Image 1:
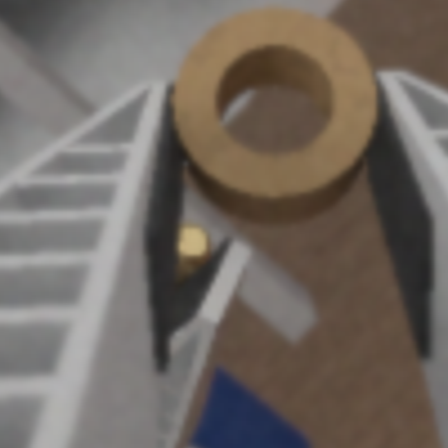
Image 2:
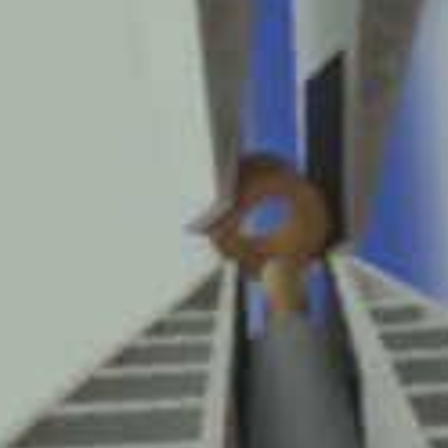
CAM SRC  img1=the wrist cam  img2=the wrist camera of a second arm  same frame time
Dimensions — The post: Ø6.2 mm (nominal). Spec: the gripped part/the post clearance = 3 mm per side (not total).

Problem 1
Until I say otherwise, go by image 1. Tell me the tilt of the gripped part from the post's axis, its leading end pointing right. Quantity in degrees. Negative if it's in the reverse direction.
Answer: +20
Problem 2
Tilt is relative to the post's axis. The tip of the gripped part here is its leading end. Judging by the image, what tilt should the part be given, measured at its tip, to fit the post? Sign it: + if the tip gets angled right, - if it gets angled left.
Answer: -20°
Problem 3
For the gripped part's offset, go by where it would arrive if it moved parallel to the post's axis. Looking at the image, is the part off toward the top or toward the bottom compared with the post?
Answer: It's off toward the top of the image.
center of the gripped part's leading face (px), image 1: [274, 137]
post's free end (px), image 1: [192, 241]
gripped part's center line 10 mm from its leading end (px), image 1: [274, 102]
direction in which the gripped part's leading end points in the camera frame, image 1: [0.00, 0.29, 0.96]
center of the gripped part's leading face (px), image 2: [272, 230]
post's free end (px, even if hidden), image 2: [283, 274]
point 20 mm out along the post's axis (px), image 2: [278, 238]
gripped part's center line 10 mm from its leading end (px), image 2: [255, 207]
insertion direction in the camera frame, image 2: [0.05, 0.39, -0.92]
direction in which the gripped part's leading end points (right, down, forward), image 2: [0.34, 0.53, -0.77]
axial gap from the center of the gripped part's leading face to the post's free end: 31 mm
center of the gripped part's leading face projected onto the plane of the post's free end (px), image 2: [278, 285]
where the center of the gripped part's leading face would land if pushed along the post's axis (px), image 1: [192, 228]
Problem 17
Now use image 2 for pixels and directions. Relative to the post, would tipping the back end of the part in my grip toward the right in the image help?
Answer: Yes
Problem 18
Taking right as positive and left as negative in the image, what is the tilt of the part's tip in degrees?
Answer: 16°
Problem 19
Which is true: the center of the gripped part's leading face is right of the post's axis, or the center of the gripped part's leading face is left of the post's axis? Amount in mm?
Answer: 1 mm left
